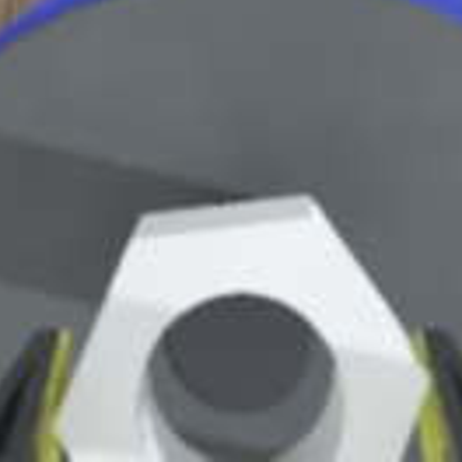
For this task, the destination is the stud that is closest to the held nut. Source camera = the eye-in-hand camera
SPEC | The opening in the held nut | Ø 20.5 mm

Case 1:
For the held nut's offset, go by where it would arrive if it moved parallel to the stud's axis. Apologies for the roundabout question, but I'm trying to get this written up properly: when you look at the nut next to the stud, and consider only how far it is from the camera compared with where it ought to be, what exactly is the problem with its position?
It's too close to the camera
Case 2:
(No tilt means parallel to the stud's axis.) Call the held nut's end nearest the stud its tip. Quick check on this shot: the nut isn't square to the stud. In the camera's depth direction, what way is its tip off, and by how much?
Away from the camera, 4°
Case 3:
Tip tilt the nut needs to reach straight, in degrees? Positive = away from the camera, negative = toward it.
-4°
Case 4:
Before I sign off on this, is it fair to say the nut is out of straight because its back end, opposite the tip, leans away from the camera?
No
